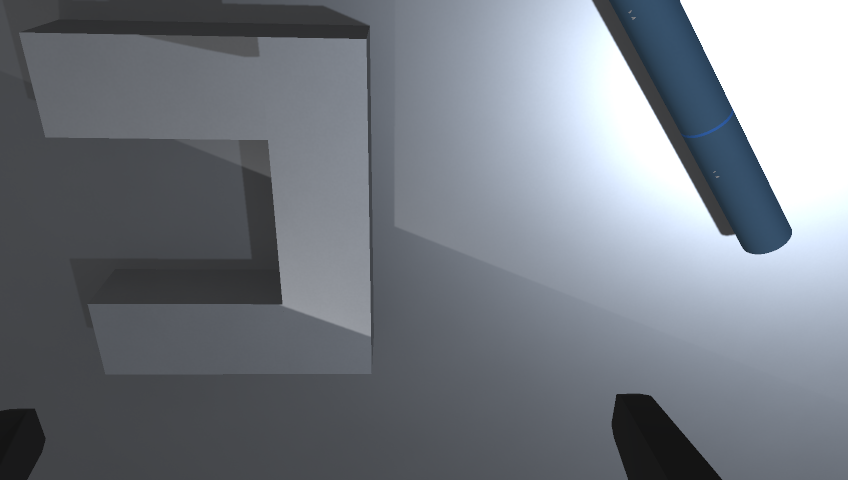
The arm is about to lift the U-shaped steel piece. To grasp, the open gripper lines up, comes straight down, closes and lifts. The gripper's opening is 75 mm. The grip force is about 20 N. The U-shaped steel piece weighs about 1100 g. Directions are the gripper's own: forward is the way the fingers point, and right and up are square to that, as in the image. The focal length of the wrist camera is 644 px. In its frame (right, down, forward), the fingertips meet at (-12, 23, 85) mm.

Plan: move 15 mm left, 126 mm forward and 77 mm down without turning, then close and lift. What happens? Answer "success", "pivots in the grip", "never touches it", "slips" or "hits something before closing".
hits something before closing

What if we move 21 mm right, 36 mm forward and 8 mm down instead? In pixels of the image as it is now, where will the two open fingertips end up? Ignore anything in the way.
(264, 314) and (662, 306)

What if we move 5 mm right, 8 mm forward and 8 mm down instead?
(113, 424) and (621, 411)
